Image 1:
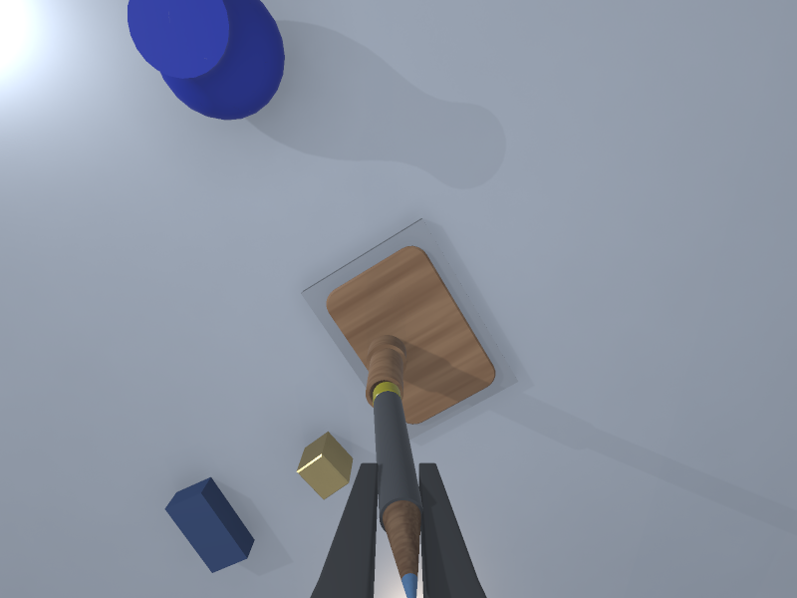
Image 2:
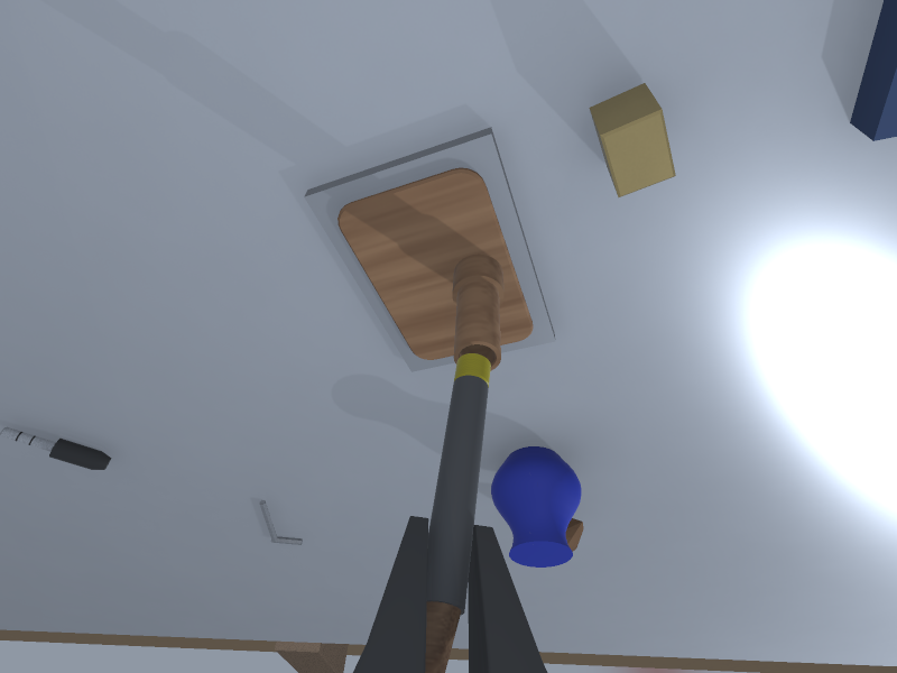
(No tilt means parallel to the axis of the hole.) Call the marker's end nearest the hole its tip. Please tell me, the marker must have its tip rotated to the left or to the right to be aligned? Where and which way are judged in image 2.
To the left.

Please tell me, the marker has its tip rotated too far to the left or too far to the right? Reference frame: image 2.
Too far to the right.

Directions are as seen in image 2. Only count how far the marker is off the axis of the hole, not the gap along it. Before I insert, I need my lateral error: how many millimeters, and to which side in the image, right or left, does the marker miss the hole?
1.1 mm, left

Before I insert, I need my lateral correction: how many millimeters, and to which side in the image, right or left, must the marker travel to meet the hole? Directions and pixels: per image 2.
1.1 mm, right

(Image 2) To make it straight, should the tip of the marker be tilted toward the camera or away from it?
The tip should be tilted 2.2° away from the camera.
